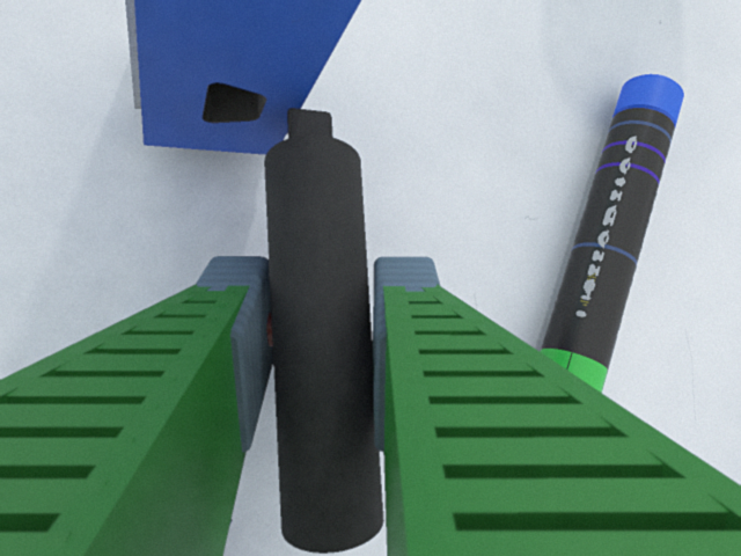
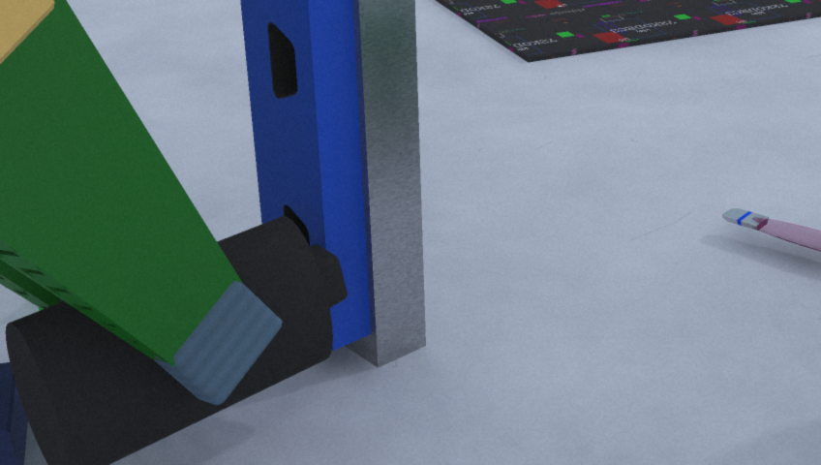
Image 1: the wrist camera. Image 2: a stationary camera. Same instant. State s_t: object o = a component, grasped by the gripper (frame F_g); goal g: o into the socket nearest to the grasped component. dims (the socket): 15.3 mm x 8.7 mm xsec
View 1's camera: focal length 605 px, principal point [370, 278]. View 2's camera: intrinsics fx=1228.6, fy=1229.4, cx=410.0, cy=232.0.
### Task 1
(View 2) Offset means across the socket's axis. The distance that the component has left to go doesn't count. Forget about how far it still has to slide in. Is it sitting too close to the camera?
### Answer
Yes

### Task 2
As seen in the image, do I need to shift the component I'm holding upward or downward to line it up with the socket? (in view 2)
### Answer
upward

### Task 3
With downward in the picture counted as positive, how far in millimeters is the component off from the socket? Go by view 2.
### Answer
+9 mm

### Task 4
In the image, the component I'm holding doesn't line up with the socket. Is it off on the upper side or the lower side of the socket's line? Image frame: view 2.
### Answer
lower

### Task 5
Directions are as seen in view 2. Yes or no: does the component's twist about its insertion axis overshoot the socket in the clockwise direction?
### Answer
No

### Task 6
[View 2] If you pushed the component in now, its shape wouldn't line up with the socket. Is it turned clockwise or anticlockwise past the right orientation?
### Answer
It's turned anticlockwise past it.

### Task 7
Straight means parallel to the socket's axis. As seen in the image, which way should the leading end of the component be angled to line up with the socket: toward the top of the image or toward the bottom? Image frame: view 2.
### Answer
bottom

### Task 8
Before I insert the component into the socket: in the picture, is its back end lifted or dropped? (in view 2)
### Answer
Dropped
